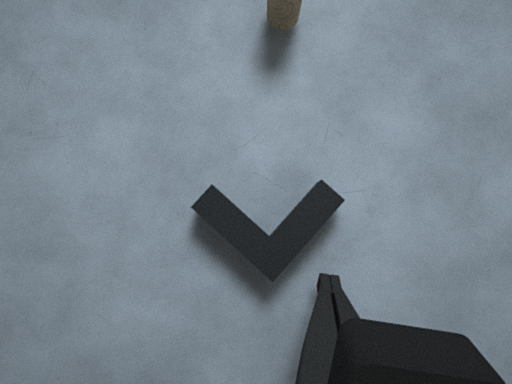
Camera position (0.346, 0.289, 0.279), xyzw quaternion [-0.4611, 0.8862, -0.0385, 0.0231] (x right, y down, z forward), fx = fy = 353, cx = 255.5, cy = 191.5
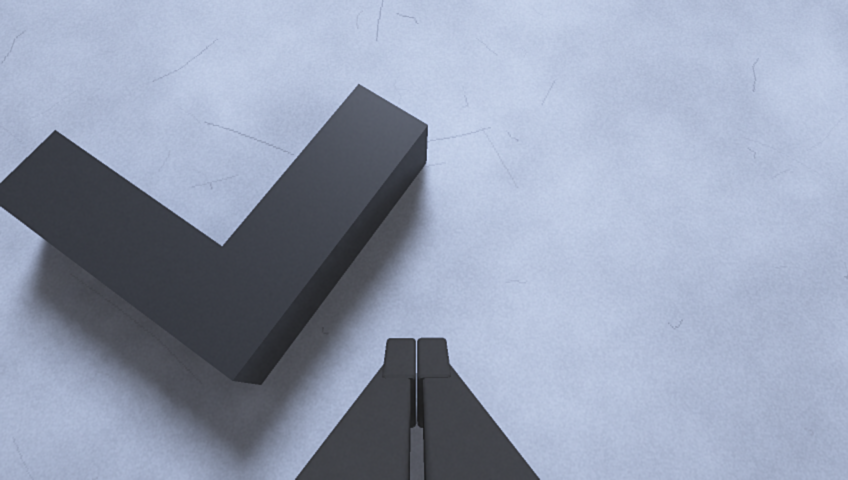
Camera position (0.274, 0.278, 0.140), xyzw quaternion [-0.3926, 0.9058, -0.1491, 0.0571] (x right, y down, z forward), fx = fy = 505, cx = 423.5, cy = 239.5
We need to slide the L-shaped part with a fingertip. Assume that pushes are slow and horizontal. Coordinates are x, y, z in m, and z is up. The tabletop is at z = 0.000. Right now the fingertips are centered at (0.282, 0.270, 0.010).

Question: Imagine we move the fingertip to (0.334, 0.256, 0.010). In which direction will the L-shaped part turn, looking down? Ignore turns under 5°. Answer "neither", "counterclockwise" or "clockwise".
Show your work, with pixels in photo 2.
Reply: The push goes from (416, 360) to (327, 185).
In photo 2, it goes mostly up.
The center of mass is at (234, 233).
The push's line passes right of the center of mass.
Pushing up, right of the center of mass, turns it counterclockwise.
Answer: counterclockwise

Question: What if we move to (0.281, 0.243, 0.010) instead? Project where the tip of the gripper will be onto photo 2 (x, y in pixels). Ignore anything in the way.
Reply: (493, 290)

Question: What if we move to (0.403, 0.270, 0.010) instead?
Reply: (146, 64)

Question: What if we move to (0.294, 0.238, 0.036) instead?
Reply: (485, 211)
